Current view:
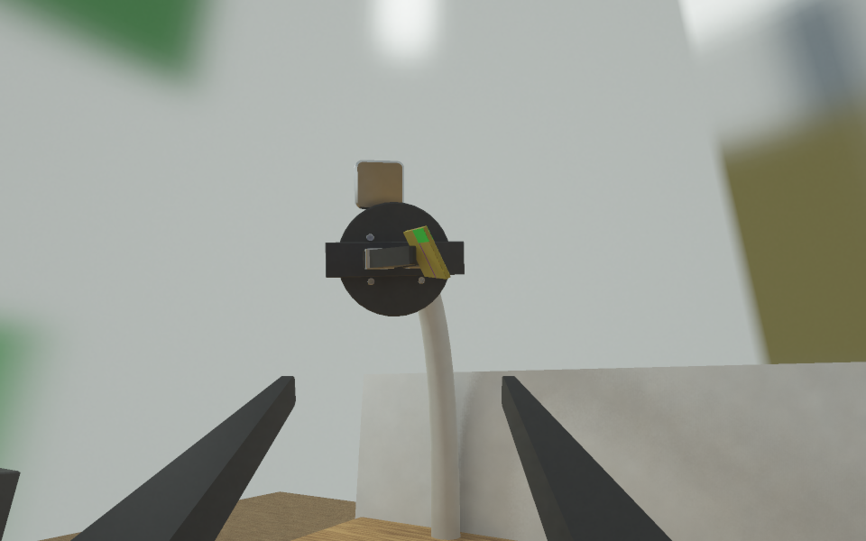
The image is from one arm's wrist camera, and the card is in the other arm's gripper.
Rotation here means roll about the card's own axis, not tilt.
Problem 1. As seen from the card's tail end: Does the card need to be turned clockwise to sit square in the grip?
no

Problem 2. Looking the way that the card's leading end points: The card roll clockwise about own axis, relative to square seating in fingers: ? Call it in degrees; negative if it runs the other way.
26
